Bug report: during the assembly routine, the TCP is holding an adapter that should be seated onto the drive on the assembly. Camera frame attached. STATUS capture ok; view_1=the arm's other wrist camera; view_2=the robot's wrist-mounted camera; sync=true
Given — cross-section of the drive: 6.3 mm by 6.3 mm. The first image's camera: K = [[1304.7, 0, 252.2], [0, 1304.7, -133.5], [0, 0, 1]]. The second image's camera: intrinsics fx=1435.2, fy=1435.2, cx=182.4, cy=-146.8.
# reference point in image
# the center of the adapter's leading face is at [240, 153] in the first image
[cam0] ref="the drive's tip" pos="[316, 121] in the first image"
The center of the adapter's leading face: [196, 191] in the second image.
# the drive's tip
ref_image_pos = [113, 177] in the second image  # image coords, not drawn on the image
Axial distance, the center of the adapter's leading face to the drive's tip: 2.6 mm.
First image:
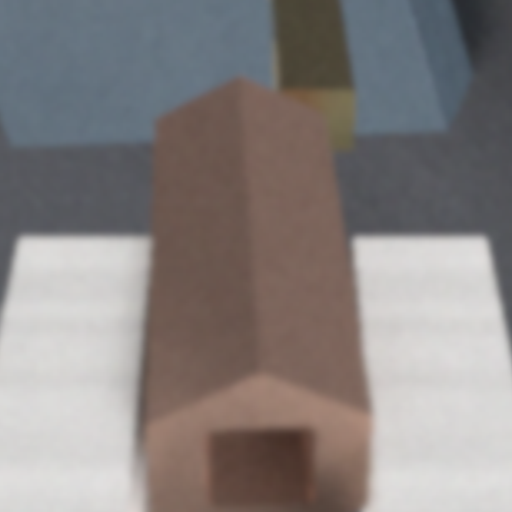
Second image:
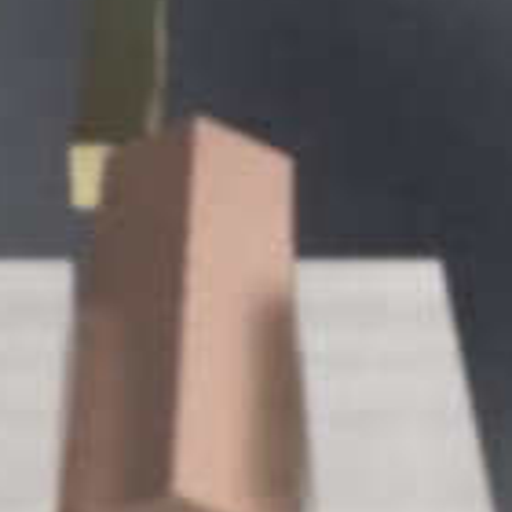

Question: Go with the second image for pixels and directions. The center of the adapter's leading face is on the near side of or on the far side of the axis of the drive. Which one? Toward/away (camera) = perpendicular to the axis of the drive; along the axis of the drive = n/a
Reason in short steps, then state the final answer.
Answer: The second image: leading end at [196, 191], drive at [113, 177]
The first image: leading end at [240, 153], drive at [316, 121]
Let g be the gap along the axis, d the offset away from the second image's camera, and s the offset to the right in the second image
s ≈ 6.4 mm
In the second image it looks 0.6 mm out along the axis: 0.7 g + 0.71 d - 0.03 s = 0.6
In the first image it looks 1.9 mm out along the axis: 0.61 g - 0.78 d - 0.13 s = 1.9
Solving: g = 2.6 mm, d = -1.5 mm
Final answer: Near side
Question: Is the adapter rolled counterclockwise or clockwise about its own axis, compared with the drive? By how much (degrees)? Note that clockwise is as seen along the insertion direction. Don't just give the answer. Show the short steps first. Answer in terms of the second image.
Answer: Across its leading end, its midline runs from [105, 188] to [287, 195]
Matched to the drive, that would run from [105, 188] to [287, 195]
So it's rolled about 0°
Final answer: 0 degrees
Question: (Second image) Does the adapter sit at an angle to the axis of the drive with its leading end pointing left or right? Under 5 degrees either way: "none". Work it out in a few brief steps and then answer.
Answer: Leading end at [196, 191]
20 mm back along its center line: [183, 423]
If it were straight, that would be at [191, 422]
The difference has a component of 8.1 px left
At about 15.89 px/mm, that's 8.1 / 15.89 = 0.5 mm
Its rear end leans asin(0.5 / 20) = 1° that way, so its leading end points right
Final answer: none
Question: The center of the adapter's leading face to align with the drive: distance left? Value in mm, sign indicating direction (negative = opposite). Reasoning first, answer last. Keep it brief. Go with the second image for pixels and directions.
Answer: Leading end at [196, 191], drive at [113, 177]
Gap along the axis ≈ 2.6 mm
Pushed straight on, it lands at [197, 167]
Its miss has a component of 83.0 px right
Scale that way ≈ 13.07 px/mm
Offset = 83.0 / 13.07 = 6.4 mm
Final answer: 6.4
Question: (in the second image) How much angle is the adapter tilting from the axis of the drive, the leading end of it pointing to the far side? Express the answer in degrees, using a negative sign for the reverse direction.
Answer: 0
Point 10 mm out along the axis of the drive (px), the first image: [326, 202]
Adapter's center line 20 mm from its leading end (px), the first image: [252, 340]
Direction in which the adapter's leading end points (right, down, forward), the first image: [-0.05, -0.44, 0.90]
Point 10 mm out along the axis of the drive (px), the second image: [104, 278]
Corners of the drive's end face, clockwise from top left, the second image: [70, 145], [154, 147], [155, 207], [73, 206]
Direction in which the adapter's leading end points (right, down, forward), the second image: [0.05, -0.53, 0.85]
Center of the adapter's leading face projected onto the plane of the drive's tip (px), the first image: [239, 133]
